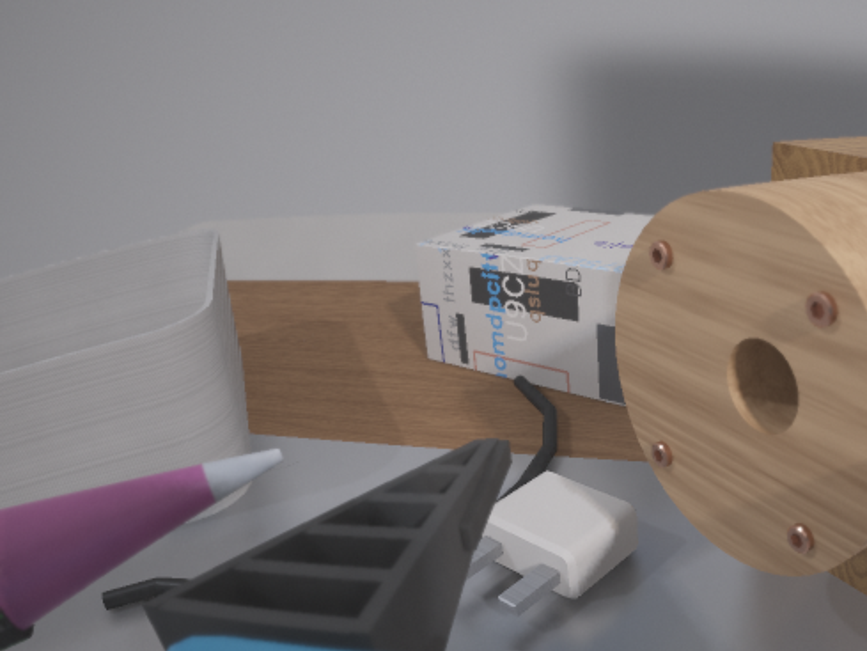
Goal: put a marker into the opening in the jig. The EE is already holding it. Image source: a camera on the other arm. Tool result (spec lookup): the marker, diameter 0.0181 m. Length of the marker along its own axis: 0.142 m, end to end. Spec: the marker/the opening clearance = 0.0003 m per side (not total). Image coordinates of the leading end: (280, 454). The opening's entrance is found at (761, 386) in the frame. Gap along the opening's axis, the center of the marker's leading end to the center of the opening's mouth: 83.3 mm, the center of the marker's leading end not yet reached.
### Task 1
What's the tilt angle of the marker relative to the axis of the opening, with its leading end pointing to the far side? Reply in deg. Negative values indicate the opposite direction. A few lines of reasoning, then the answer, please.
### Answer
If it were straight, the marker would be seen about 84° from end-on
It's seen about 85° from end-on
Its back end leans 85 - 84 = 1° to the far side, so its leading end points to the near side
So: -1

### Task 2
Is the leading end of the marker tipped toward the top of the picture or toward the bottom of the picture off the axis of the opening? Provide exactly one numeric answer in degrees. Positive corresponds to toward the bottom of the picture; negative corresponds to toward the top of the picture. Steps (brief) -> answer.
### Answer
Leading end at (280, 454)
30 mm back along its center line: (82, 536)
If it were straight, that would be at (77, 525)
The difference has a component of 11.6 px toward the bottom of the picture
At about 7.95 px/mm, that's 11.6 / 7.95 = 1.5 mm
Its back end leans asin(1.5 / 30) = 3° that way, so its leading end points toward the top of the picture
So: -3
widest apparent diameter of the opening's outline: 100 px
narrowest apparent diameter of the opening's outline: 66 px
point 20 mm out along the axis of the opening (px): (678, 418)
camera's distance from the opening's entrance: 14.3 cm
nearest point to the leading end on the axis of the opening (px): (315, 556)
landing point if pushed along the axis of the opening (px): (738, 313)
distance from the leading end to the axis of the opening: 14.3 mm
